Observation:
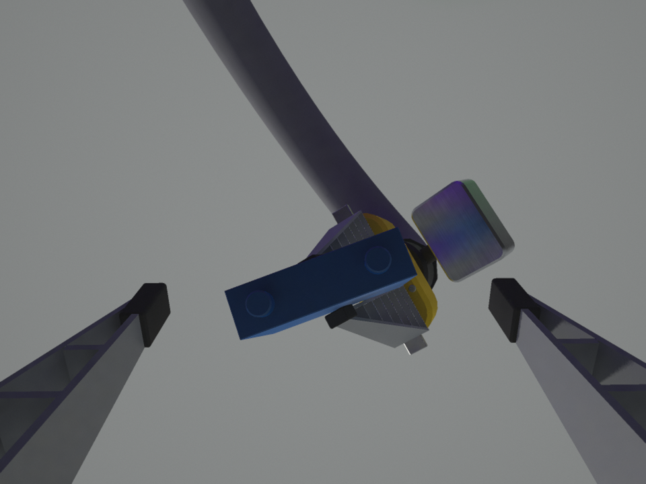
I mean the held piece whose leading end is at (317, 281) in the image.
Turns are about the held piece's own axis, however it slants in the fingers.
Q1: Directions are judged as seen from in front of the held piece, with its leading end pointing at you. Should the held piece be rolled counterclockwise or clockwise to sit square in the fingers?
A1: counterclockwise

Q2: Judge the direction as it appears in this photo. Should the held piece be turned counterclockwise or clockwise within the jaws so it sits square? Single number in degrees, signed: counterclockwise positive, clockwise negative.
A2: 8

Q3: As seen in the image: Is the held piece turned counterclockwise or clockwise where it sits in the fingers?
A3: clockwise

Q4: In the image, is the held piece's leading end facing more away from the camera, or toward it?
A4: toward
